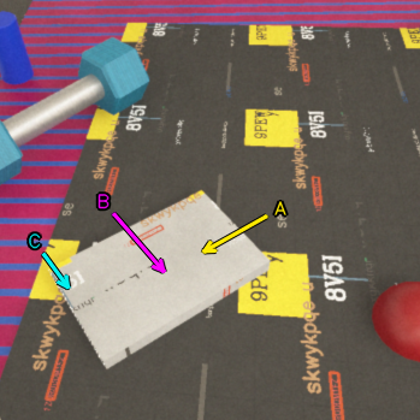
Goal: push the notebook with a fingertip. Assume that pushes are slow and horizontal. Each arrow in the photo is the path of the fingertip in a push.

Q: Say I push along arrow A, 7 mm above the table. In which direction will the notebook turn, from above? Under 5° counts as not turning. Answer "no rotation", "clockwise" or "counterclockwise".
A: no rotation
